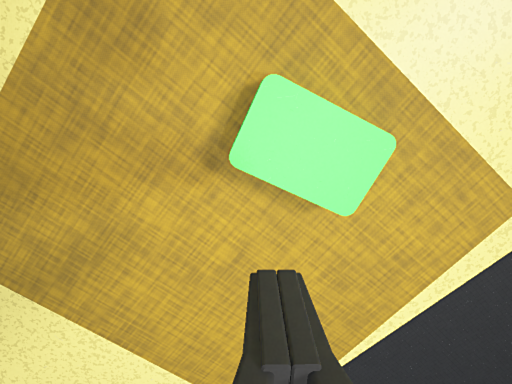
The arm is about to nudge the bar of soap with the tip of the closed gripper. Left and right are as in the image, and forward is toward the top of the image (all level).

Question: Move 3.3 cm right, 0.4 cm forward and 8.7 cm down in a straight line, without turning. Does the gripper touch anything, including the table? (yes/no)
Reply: no
